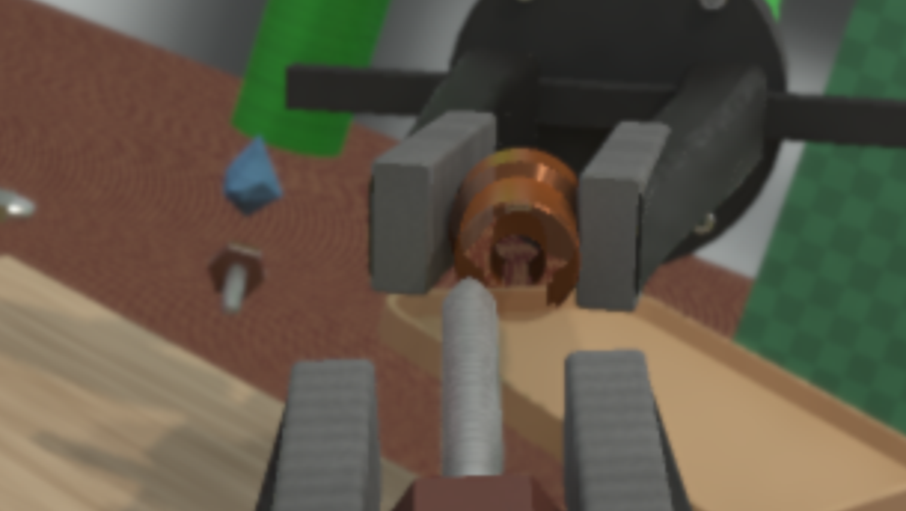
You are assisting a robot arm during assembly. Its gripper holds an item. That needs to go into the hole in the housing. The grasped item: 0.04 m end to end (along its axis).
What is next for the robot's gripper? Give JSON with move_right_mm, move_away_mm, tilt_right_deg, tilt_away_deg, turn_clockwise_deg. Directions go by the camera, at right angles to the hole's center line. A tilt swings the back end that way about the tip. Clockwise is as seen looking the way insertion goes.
{"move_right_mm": 4.8, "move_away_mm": -0.8, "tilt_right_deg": -6, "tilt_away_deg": -22, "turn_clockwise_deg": 0}
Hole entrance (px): (517, 262)
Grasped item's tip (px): (468, 287)
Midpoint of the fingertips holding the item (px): (471, 417)
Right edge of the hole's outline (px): (545, 266)
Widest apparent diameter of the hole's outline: 58 px
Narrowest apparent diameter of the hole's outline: 56 px
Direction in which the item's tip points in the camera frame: [-0.09, -0.53, 0.84]
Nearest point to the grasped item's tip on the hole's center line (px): (515, 285)
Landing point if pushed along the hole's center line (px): (472, 264)
